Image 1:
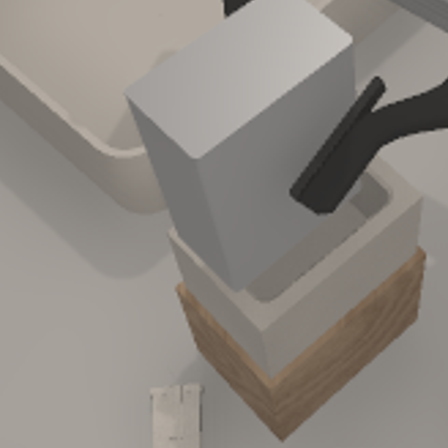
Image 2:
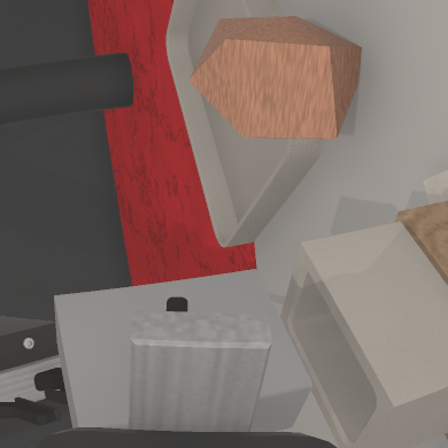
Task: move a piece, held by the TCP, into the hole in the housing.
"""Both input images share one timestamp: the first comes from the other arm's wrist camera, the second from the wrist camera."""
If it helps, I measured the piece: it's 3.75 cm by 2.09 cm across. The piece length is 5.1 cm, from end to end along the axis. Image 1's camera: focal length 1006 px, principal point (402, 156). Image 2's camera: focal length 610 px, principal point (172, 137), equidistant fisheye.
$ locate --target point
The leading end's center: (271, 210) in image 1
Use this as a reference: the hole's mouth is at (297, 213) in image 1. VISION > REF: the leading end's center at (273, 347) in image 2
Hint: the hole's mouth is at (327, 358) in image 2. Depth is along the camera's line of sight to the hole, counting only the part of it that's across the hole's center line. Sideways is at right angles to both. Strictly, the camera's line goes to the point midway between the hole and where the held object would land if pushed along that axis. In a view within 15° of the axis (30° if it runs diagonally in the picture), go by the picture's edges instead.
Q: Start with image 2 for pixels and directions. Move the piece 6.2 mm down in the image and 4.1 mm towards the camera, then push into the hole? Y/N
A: No. Swing the piece's tail end 2° away from the camera, pivoting on its leading end. Then make that move, and slide it straight in.

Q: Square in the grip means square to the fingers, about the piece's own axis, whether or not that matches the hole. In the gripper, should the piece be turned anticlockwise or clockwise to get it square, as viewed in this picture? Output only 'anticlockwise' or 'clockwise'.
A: anticlockwise
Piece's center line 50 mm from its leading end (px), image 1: (241, 70)
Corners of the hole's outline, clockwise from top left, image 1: (196, 232), (327, 132), (394, 194), (264, 302)
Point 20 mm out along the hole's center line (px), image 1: (292, 170)
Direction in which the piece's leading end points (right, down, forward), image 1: [0.00, 0.55, 0.83]
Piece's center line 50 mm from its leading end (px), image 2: (73, 381)
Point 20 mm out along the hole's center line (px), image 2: (253, 377)
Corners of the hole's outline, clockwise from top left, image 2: (304, 269), (377, 400), (347, 447), (287, 325)
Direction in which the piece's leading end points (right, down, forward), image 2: [0.96, -0.07, 0.27]
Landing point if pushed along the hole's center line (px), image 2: (314, 336)
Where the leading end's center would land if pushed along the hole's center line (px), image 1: (274, 234)
